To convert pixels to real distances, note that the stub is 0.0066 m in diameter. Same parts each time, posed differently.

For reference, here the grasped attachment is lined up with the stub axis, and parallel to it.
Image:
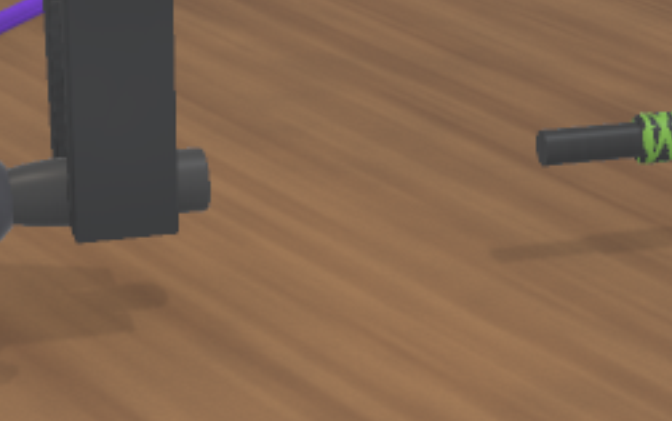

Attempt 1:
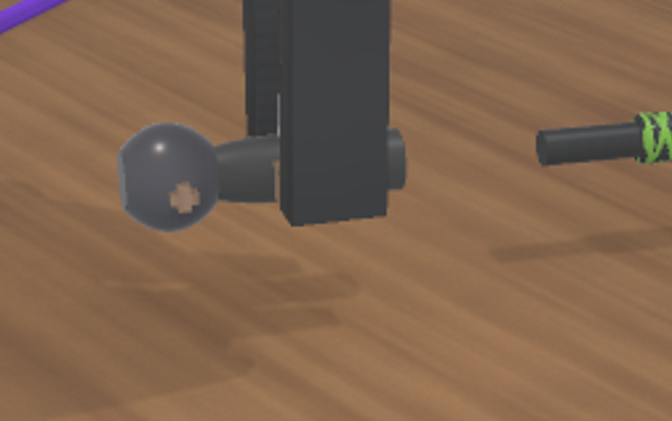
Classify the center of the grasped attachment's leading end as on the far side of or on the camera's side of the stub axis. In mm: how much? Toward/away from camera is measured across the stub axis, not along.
5.7 mm to the camera's side

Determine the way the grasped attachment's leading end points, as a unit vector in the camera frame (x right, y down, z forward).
[0.91, -0.08, 0.41]

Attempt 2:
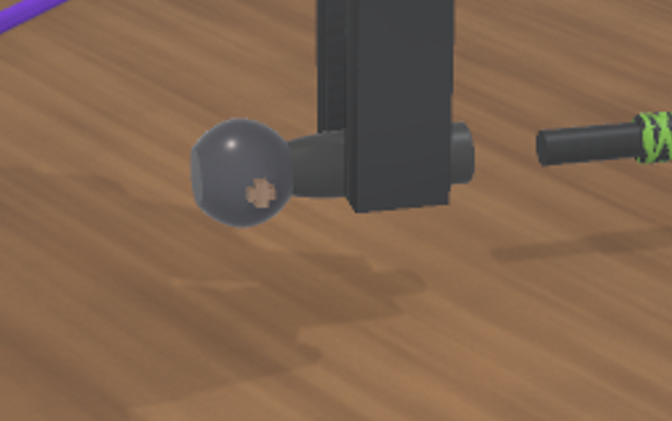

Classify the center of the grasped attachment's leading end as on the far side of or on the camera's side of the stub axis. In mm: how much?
7.5 mm to the camera's side

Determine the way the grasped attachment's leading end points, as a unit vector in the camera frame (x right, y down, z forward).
[0.90, -0.09, 0.44]
